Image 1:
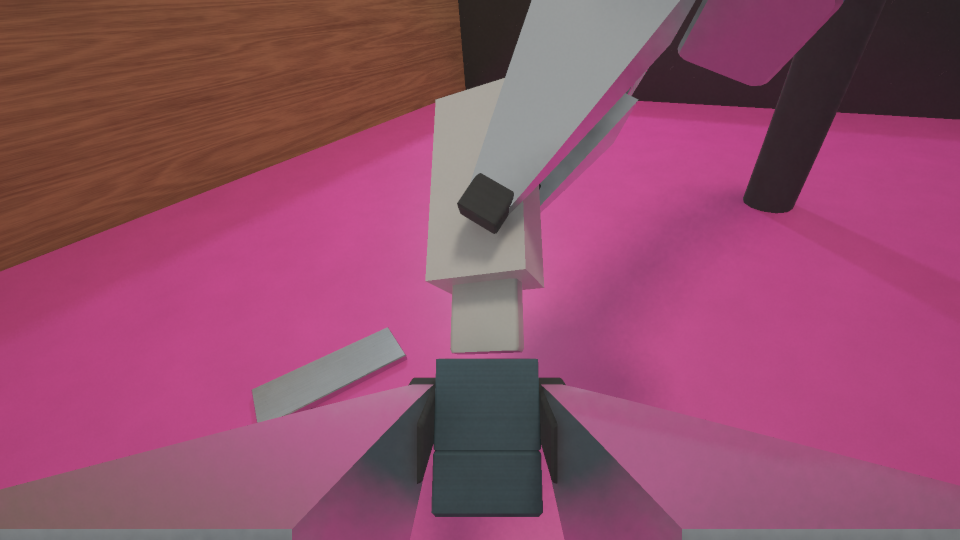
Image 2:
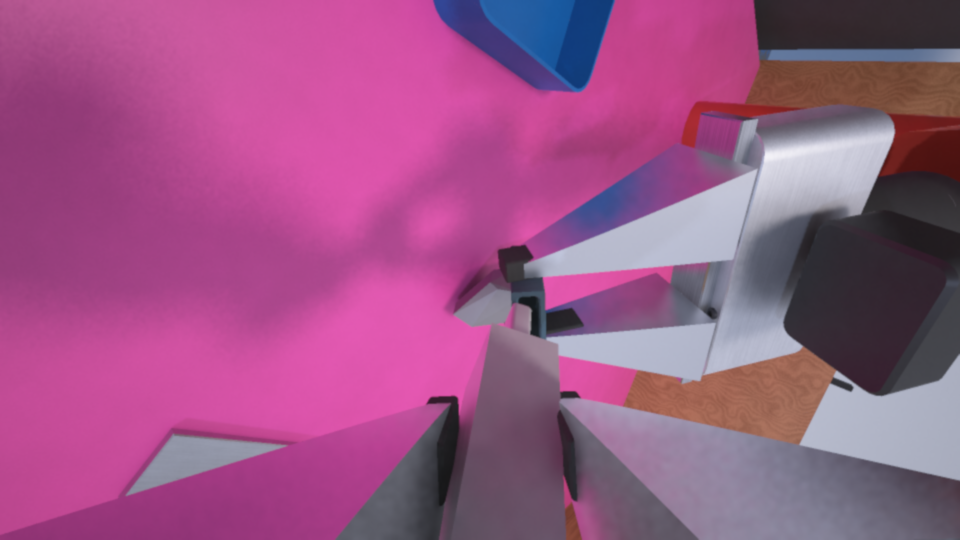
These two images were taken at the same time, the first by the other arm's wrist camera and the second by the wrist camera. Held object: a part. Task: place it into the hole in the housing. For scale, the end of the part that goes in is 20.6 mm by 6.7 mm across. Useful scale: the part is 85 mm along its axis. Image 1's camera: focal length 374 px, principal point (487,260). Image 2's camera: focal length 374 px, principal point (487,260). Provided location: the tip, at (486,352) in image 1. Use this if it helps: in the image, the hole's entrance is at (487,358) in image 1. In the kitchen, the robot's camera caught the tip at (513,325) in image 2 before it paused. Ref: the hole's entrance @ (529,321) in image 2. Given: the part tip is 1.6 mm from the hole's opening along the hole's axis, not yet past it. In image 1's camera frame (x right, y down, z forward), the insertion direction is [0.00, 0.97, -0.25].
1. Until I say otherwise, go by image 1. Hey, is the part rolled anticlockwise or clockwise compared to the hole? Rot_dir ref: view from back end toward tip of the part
Clockwise
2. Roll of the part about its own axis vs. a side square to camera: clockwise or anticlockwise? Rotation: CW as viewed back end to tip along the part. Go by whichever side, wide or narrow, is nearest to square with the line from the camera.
Clockwise
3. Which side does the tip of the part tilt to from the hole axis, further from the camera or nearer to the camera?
Nearer
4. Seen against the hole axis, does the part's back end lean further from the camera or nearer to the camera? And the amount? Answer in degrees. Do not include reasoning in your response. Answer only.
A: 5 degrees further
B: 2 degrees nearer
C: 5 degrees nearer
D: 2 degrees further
A
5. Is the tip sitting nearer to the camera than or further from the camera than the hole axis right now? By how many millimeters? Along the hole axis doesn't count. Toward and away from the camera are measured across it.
5.7 mm further
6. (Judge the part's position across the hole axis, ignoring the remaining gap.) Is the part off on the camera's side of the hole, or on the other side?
the other side
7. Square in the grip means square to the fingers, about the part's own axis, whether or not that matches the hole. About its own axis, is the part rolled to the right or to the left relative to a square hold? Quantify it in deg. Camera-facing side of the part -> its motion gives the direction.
20 degrees left
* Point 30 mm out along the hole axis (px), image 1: (487,249)
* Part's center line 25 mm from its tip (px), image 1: (486,267)
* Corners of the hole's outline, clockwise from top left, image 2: (517,297), (538,296), (540,343), (520,344)
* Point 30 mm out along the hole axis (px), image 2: (534,389)
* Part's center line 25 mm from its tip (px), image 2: (507,380)
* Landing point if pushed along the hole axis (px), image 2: (513,322)
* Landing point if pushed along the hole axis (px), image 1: (486,358)
